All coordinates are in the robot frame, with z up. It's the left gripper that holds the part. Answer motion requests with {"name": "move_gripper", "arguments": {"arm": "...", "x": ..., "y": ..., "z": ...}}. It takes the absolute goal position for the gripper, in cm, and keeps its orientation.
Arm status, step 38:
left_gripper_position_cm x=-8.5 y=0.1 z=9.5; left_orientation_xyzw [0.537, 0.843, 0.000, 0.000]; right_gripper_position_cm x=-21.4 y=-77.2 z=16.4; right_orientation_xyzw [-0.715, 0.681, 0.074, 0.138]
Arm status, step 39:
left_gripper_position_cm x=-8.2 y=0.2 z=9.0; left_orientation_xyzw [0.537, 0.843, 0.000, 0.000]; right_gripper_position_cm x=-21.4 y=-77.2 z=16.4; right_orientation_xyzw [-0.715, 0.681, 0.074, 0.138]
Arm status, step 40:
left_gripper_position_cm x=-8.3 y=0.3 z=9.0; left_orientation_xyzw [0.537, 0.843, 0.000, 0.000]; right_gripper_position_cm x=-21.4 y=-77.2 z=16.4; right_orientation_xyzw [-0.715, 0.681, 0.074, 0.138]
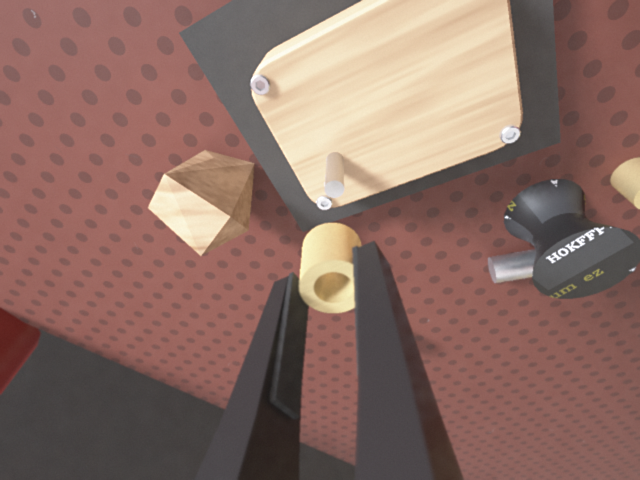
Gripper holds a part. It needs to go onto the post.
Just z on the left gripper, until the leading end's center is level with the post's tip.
{"name": "move_gripper", "arguments": {"arm": "left", "x": -8.3, "y": 0.3, "z": 6.5}}
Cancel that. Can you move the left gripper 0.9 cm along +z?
{"name": "move_gripper", "arguments": {"arm": "left", "x": -8.3, "y": 0.3, "z": 9.9}}
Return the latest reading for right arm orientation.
[-0.715, 0.681, 0.074, 0.138]
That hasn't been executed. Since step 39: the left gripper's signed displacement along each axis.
x=-0.1 y=0.1 z=0.0
